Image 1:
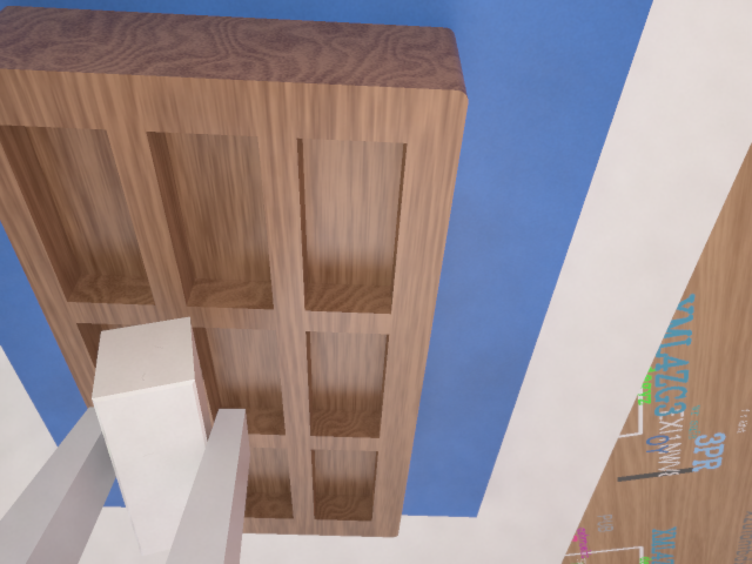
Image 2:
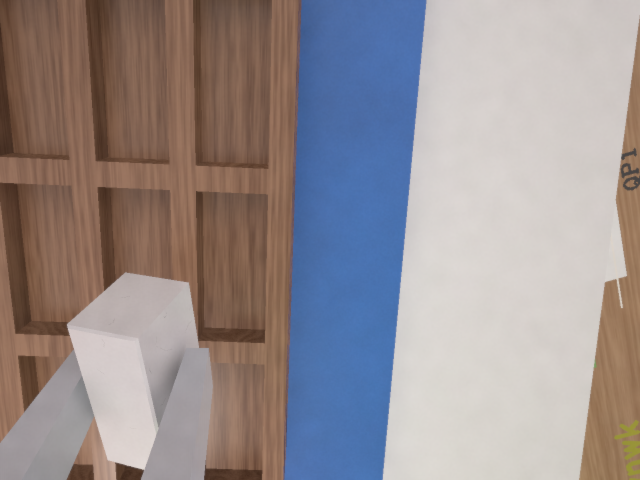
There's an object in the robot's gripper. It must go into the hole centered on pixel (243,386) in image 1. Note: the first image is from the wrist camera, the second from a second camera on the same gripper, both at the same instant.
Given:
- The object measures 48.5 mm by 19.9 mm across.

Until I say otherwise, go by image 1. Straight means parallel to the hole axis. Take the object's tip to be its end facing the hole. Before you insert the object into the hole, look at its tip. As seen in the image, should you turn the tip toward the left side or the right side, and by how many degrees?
The right side, 12 degrees

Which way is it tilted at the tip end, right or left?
left

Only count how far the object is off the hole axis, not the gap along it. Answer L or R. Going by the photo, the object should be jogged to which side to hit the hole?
R

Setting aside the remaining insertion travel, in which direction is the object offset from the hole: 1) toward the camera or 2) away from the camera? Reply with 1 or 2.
1

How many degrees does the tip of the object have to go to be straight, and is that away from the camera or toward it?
18°, toward the camera

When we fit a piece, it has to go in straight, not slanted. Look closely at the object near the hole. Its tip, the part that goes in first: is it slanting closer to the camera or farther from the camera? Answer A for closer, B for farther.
B

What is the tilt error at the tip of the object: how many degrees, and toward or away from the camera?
18° away from the camera

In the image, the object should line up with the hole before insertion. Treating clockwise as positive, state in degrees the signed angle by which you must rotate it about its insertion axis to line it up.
+2°

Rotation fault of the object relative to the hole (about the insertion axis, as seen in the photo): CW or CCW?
CCW

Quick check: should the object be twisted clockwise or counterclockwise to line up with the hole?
clockwise
